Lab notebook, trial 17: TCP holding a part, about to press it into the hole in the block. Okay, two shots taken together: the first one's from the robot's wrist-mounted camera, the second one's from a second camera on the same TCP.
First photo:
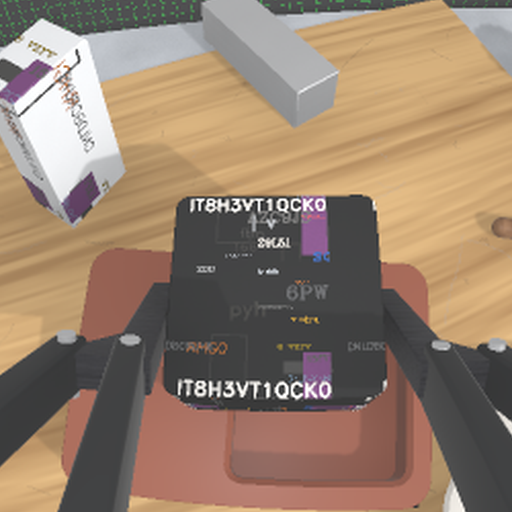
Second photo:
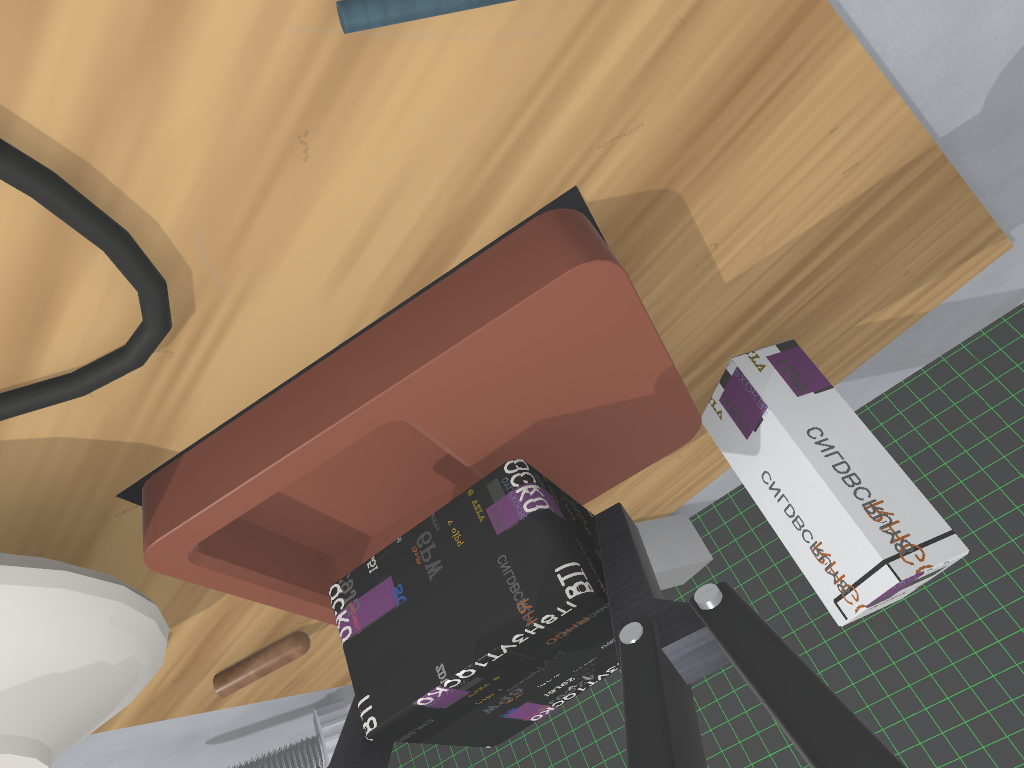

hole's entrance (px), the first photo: (323, 395)
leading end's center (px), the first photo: (276, 323)
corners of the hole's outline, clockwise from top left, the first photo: (241, 308), (406, 314), (407, 480), (228, 477)
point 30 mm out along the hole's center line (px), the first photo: (336, 381)
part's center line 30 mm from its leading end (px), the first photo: (275, 296)
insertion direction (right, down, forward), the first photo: [0.03, 0.49, 0.87]
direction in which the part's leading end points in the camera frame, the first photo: [0.08, 0.49, 0.87]
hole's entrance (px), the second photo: (369, 529)
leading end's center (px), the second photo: (478, 555)
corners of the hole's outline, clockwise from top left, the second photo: (188, 556), (398, 421), (515, 508), (347, 609)
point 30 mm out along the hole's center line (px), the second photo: (398, 643)
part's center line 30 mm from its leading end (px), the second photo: (524, 662)
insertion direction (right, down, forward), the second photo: [-0.34, -0.72, 0.61]
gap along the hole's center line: 10 mm
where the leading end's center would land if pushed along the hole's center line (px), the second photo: (466, 521)
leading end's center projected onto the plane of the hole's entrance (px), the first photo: (275, 331)
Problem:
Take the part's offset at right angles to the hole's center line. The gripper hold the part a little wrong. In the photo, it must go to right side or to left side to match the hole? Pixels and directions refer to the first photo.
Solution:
Right side
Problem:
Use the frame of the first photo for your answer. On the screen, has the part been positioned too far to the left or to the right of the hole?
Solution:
It has been positioned too far to the left.
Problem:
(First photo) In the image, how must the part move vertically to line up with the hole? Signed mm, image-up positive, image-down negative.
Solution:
-23 mm
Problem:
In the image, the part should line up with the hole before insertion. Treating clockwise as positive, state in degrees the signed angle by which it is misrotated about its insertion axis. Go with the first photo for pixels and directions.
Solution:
-2°
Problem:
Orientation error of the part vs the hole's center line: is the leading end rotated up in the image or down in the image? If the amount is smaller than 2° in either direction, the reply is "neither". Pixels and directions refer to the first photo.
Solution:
neither
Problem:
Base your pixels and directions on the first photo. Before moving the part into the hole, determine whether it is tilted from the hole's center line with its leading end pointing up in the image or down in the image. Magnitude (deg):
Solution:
0°
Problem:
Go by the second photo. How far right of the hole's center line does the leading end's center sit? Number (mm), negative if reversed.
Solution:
+24
